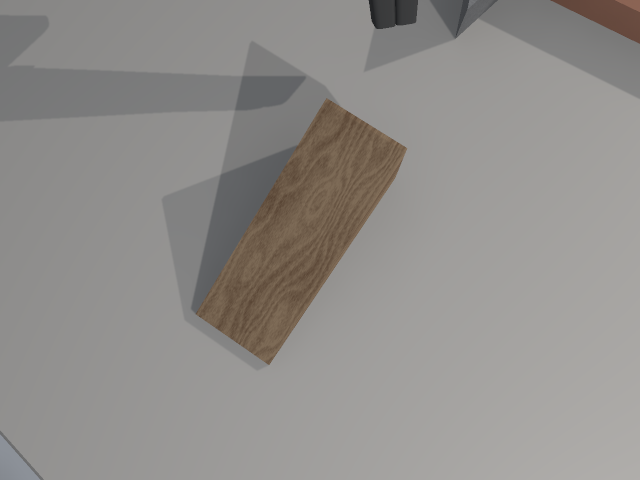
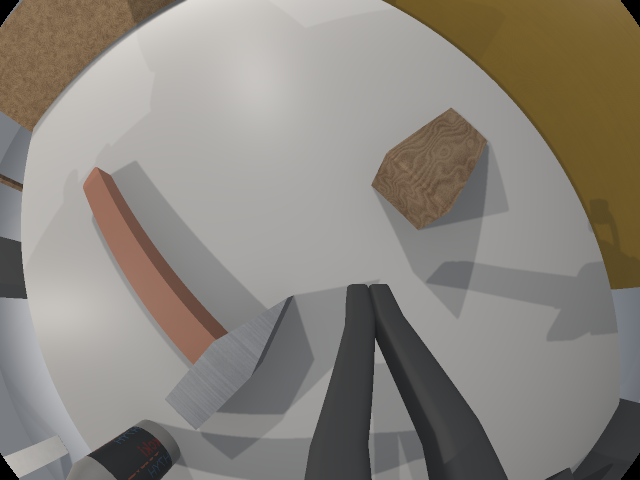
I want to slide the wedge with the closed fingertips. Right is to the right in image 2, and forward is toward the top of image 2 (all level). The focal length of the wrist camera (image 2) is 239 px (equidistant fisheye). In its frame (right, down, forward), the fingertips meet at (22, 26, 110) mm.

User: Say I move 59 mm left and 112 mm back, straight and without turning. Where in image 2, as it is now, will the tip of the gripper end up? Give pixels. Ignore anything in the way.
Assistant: (258, 470)

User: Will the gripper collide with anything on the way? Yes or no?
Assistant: No
